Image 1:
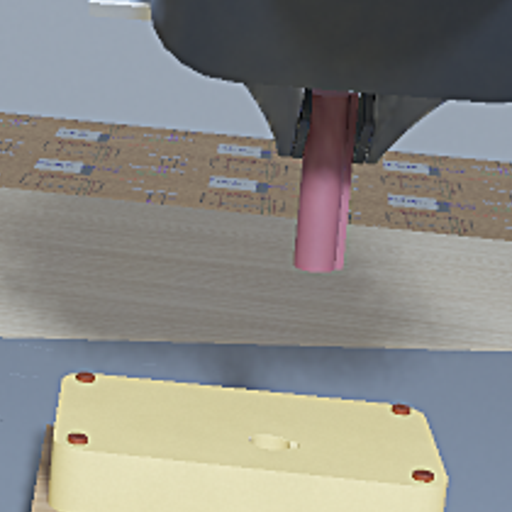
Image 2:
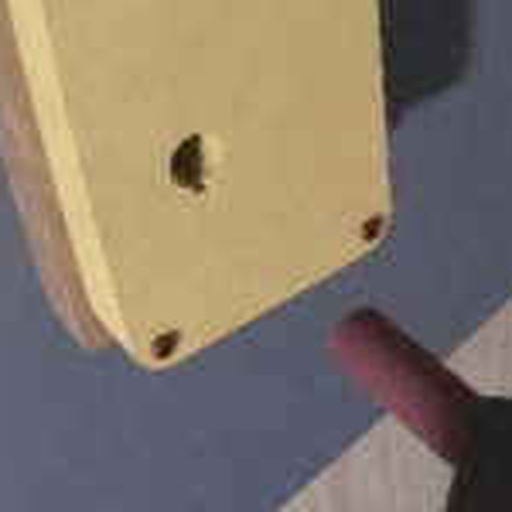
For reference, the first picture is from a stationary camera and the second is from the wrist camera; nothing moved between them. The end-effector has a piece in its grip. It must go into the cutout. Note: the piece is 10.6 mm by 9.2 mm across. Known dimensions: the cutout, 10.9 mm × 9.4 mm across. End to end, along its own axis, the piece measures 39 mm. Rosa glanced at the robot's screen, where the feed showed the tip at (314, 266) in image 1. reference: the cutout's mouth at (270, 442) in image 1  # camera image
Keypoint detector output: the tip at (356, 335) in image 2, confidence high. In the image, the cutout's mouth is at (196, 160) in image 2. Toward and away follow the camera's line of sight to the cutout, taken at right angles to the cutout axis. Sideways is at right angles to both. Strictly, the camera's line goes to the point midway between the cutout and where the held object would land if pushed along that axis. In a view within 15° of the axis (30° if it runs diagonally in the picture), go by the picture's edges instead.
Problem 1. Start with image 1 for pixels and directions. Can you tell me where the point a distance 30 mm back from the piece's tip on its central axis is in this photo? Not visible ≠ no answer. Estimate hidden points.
(326, 134)
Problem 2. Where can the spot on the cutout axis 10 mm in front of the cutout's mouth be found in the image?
(275, 400)
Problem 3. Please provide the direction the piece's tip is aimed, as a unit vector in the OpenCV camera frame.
[-0.03, 0.97, 0.24]
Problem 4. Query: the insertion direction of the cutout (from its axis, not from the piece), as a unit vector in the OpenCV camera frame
[-0.06, 0.98, 0.20]
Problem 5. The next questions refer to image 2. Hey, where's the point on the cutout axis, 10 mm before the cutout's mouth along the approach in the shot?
(230, 188)
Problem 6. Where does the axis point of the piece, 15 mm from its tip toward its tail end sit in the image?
(428, 398)
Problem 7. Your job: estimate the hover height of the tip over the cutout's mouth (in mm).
43 mm
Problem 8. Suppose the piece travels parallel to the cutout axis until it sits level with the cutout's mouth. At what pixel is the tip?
(188, 193)
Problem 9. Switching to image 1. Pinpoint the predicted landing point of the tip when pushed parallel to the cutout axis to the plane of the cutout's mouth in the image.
(294, 448)
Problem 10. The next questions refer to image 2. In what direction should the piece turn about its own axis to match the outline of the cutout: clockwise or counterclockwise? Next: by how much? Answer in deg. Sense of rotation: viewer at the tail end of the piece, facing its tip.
0 degrees
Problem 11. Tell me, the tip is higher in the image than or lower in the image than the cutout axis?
lower
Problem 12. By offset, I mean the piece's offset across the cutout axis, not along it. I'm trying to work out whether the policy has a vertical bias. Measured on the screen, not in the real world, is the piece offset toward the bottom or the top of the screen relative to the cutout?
Bottom
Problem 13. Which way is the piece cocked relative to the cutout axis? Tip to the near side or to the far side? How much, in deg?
far side, 2 degrees
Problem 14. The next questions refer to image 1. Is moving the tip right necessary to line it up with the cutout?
no
